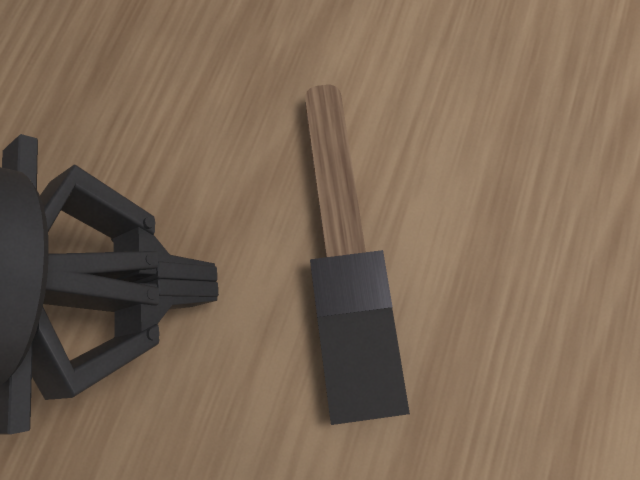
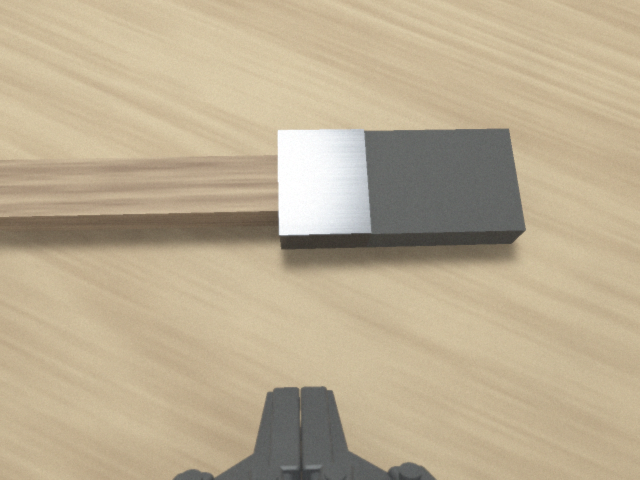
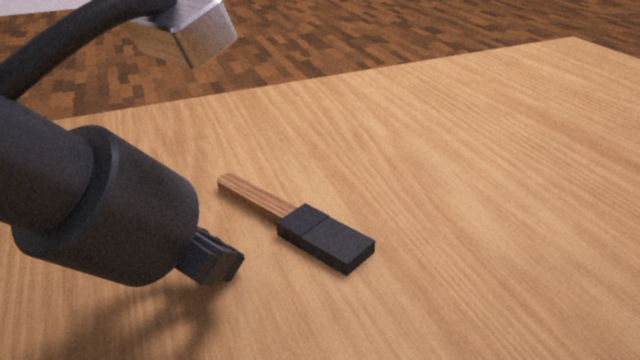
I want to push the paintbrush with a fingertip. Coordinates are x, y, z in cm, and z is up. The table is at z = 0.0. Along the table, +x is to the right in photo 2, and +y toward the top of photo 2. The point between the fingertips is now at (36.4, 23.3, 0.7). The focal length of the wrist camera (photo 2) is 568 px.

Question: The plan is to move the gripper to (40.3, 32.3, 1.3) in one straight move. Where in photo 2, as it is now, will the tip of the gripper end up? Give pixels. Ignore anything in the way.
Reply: (429, 114)

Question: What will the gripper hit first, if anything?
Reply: The paintbrush
